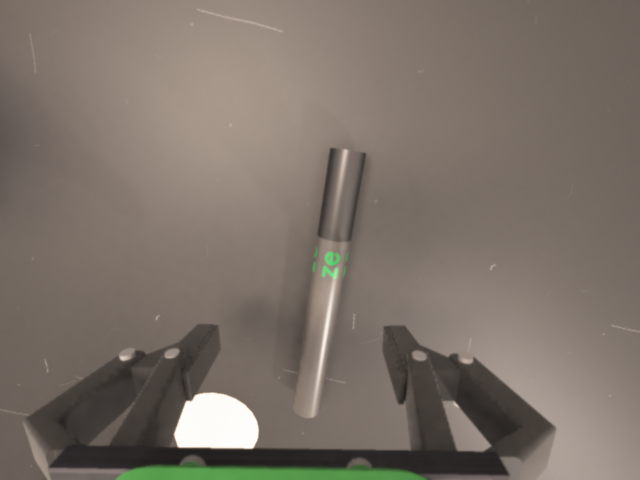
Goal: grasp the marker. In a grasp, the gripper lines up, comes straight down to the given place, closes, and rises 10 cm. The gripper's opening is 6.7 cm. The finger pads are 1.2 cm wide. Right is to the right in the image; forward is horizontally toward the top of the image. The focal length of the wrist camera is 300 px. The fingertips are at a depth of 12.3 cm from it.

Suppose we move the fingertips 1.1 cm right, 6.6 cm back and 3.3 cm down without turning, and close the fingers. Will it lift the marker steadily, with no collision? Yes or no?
Yes
